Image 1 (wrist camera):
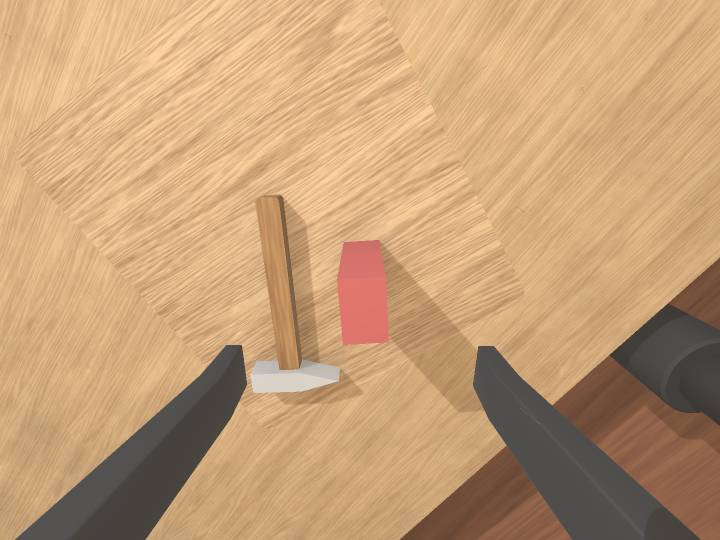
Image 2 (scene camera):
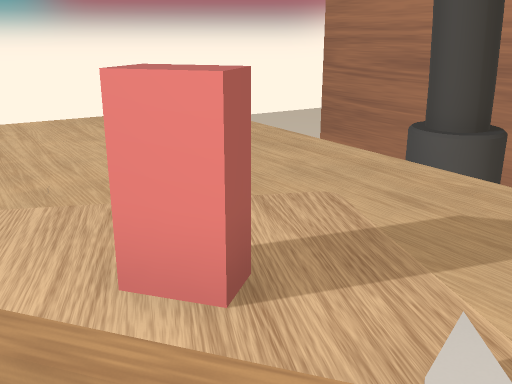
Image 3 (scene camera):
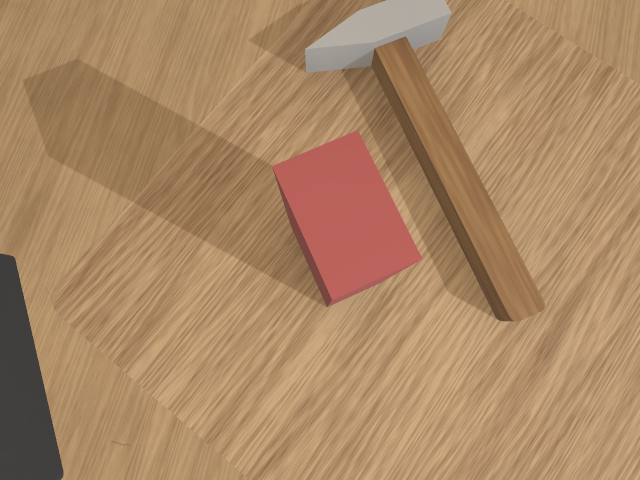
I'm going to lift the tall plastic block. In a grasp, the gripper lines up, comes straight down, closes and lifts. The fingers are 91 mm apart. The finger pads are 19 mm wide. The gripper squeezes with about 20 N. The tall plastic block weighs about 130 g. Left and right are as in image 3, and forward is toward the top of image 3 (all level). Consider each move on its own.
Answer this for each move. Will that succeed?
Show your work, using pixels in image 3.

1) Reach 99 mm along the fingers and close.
Open fingertips: [248, 328] and [502, 233]
Their height above the table: 89 mm
Way in: clear.
The fingers overlap it by 4 mm from their tips.
Width at the pads: 32 mm
Once gripped, the pads press on it head-on.
Weight: about 130 g
Center of mass: [339, 238], 21 mm horizontally from the middle of where it's gripped
The pads can hold that.
Answer: Yes

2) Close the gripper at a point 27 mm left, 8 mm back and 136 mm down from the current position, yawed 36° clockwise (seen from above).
Open fingertips: [199, 278] and [408, 337]
Their height above the table: 52 mm
Way in: clear.
The fingers overlap it by 41 mm from their tips.
They meet a corner or a slope.
That's too steep for friction to hold.
Answer: No

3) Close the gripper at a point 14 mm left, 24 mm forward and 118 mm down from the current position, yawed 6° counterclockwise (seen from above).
Open fingertips: [228, 274] and [436, 174]
Their height above the table: 70 mm
Way in: clear.
The fingers overlap it by 23 mm from their tips.
Width at the pads: 32 mm
Once gripped, the pads press on it head-on.
Weight: about 130 g
Center of mass: [339, 238], 3 mm horizontally from the middle of where it's gripped
The pads can hold that.
Answer: Yes

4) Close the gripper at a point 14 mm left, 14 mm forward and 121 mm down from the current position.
Open fingertips: [224, 289] and [441, 210]
Their height above the table: 67 mm
Way in: clear.
The fingers overlap it by 26 mm from their tips.
Width at the pads: 33 mm
Once gripped, the pads press on it head-on.
Weight: about 130 g
Center of mass: [339, 238], 7 mm horizontally from the middle of where it's gripped
The pads can hold that.
Answer: Yes

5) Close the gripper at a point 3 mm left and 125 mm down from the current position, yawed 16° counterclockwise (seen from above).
Open fingertips: [267, 356] and [450, 219]
Their height above the table: 63 mm
Way in: clear.
The fingers overlap it by 30 mm from their tips.
Width at the pads: 34 mm
Once gripped, the pads press on it about 5° from head-on.
Weight: about 130 g
Center of mass: [339, 238], 22 mm horizontally from the middle of where it's gripped
The pads can hold that.
Answer: Yes

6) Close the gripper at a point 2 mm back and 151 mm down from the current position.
Open fingertips: [268, 330] and [453, 260]
Their height above the table: 38 mm
Way in: clear.
The fingers overlap it by 55 mm from their tips.
Width at the pads: 32 mm
Once gripped, the pads press on it head-on.
Weight: about 130 g
Center of mass: [339, 238], 23 mm horizontally from the middle of where it's gripped
The pads can hold that.
Answer: Yes

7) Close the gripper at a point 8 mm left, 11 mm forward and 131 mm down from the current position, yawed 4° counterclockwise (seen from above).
Open fingertips: [244, 304] and [443, 216]
Their height above the table: 57 mm
Way in: clear.
The fingers overlap it by 36 mm from their tips.
Width at the pads: 31 mm
Once gripped, the pads press on it head-on.
Weight: about 130 g
Center of mass: [339, 238], 11 mm horizontally from the middle of where it's gripped
The pads can hold that.
Answer: Yes
